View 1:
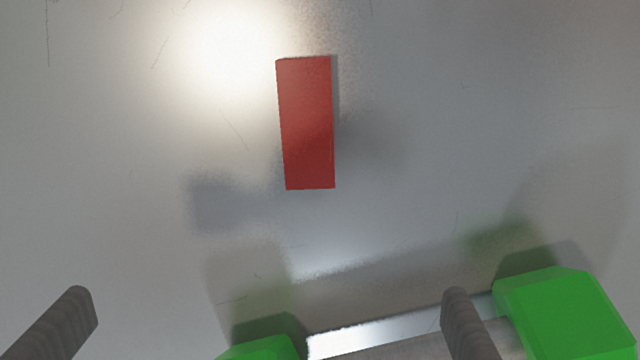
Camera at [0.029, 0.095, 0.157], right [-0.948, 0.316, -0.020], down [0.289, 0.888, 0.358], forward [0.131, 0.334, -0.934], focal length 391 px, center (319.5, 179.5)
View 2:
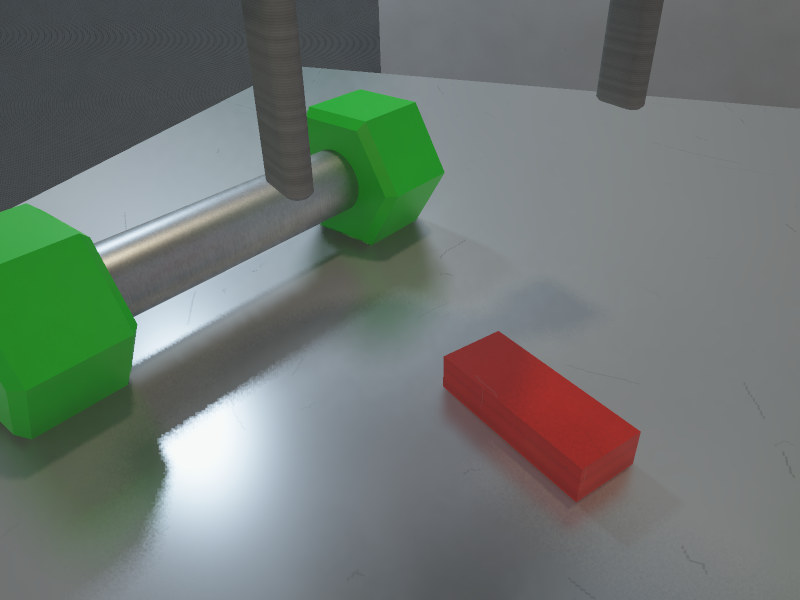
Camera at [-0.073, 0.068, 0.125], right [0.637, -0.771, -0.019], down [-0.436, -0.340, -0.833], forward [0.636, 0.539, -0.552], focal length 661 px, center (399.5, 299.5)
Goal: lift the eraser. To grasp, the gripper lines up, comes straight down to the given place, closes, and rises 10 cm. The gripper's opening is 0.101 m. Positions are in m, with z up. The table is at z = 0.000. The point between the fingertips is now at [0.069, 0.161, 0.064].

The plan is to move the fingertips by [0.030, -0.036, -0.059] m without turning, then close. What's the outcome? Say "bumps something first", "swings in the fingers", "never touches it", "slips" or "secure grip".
bumps something first
